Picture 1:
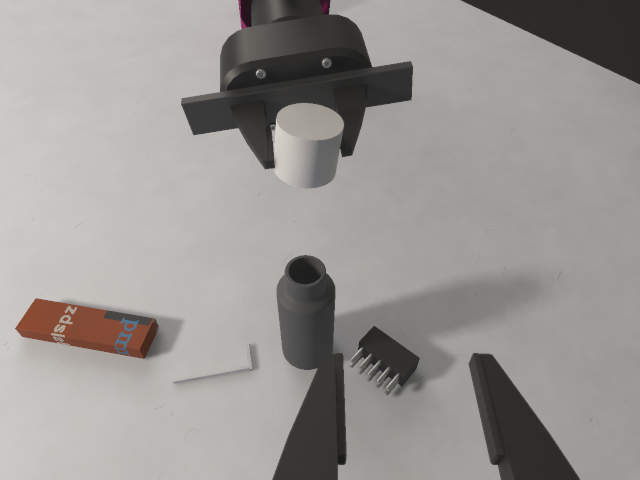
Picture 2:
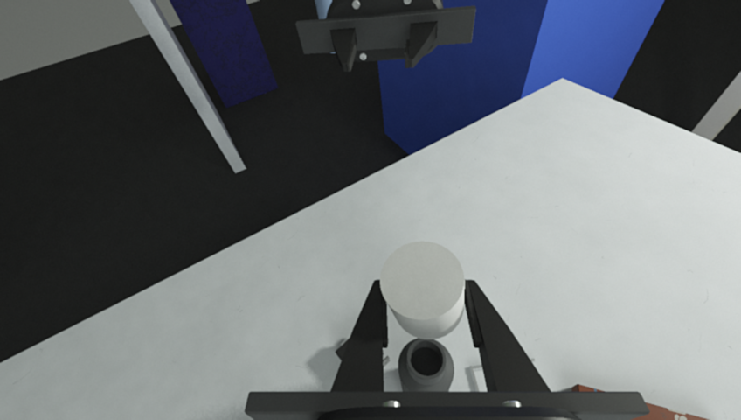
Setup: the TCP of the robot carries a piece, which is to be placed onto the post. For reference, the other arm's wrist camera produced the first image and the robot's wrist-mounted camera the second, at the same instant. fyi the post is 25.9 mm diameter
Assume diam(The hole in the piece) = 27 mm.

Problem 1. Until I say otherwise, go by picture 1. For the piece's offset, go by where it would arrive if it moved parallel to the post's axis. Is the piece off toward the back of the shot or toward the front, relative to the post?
Toward the front
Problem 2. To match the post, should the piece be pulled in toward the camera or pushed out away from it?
Pushed out
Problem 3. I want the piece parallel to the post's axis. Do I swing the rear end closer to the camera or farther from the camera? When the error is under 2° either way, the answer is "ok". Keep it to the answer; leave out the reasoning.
closer
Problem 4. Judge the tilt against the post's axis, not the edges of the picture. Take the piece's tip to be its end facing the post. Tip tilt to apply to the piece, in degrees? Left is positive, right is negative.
-7°
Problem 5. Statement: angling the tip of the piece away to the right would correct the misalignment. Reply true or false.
true
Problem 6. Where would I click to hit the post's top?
(305, 270)
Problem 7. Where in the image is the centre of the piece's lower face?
(304, 168)
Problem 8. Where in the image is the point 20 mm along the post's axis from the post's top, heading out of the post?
(304, 249)
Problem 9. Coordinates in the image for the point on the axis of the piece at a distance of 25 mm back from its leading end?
(309, 125)
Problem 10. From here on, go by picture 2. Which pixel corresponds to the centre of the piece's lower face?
(427, 302)
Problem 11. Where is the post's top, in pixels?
(426, 357)
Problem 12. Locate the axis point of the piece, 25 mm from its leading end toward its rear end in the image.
(421, 280)
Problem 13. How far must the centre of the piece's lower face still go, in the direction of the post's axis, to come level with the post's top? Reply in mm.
84.1 mm
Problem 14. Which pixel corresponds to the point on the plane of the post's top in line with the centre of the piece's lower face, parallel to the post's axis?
(424, 355)
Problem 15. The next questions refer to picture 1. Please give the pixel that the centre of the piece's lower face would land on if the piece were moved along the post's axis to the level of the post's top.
(307, 272)
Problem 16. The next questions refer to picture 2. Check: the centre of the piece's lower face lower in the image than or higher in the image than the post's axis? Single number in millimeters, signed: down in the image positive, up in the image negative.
-1.4
